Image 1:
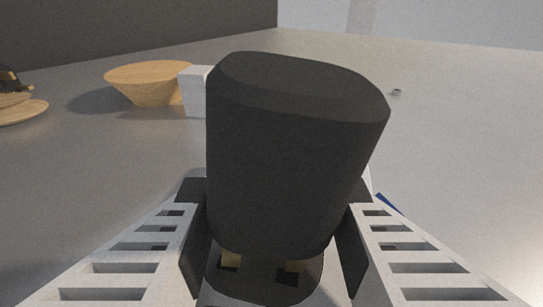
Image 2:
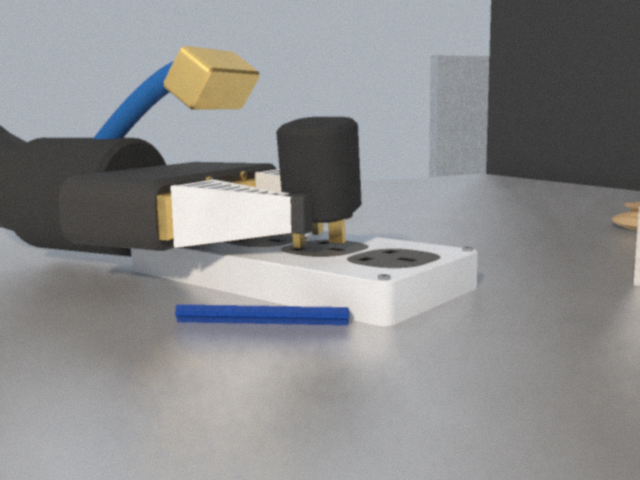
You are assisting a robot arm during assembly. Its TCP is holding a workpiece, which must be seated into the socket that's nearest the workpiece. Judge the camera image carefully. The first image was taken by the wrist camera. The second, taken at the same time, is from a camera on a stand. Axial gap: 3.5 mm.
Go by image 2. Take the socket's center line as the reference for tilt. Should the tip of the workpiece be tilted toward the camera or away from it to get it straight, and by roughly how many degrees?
Toward the camera, 9°

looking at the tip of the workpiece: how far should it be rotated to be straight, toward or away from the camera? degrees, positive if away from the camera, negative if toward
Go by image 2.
-9°

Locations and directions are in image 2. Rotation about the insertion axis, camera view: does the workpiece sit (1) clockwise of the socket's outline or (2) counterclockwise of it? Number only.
2

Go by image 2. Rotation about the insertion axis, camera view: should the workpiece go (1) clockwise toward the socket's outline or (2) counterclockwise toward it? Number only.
1

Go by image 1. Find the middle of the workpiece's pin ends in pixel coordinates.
(263, 241)

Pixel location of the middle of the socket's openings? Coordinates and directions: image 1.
(263, 246)

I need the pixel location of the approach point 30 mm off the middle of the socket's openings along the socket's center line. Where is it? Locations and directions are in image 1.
(261, 190)

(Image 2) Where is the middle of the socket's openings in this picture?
(325, 247)

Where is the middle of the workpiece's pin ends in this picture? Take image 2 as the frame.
(324, 241)

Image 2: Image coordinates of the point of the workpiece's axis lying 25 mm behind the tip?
(321, 196)

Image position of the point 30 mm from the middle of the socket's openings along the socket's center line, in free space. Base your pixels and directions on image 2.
(324, 192)

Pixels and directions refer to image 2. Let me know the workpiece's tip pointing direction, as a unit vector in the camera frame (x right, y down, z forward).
[0.06, 0.94, 0.33]

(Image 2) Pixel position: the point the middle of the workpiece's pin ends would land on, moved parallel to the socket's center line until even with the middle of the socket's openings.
(324, 247)

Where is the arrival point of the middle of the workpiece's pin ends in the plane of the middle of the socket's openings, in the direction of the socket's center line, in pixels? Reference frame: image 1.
(263, 246)
